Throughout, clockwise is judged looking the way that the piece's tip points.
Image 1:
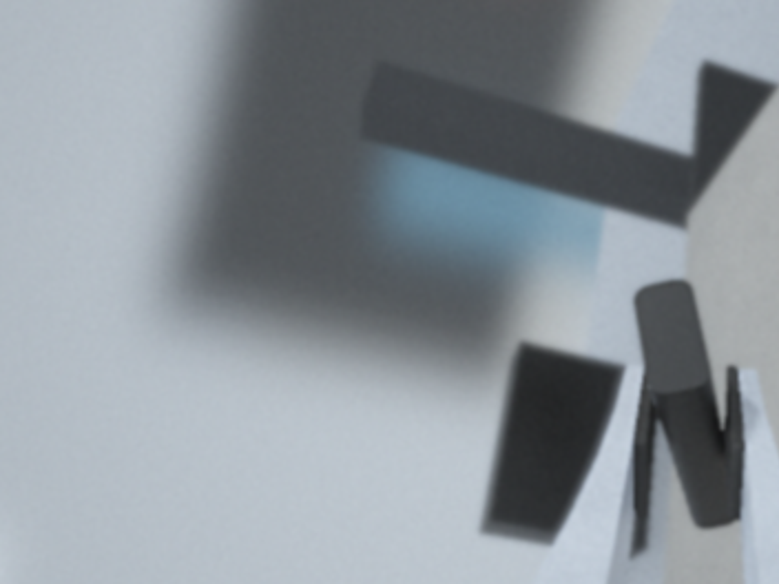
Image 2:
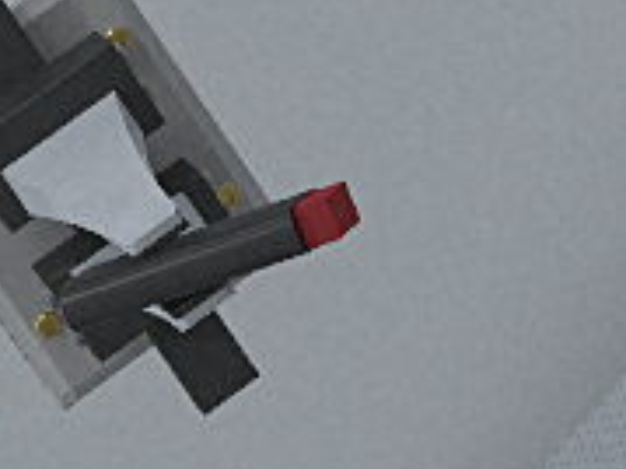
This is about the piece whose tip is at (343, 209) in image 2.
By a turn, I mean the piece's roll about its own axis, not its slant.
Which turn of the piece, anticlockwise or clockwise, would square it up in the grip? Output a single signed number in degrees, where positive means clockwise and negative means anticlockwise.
11.2
